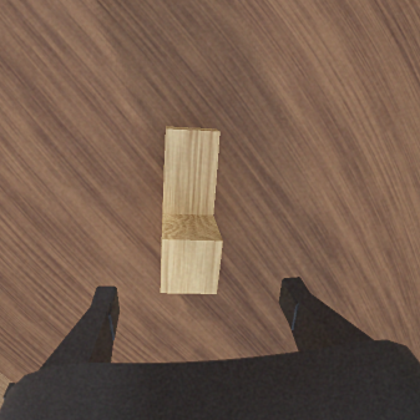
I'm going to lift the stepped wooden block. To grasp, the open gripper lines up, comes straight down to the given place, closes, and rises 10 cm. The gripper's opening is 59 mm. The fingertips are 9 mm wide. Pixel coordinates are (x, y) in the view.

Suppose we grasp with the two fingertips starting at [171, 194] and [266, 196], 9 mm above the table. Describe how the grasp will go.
A finger hits the stepped wooden block on the way in.
